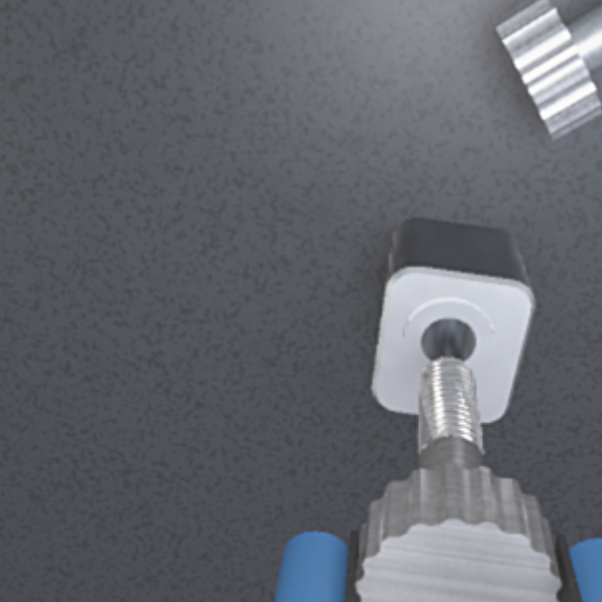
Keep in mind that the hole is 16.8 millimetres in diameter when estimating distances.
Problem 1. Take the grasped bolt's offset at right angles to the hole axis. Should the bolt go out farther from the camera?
No

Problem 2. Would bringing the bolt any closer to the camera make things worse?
No

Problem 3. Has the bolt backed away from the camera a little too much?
Yes

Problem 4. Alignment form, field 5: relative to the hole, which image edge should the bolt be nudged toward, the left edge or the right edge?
Right edge

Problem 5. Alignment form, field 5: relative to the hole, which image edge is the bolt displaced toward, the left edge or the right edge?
Left edge

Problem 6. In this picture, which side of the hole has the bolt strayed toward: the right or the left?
It has strayed toward the left.
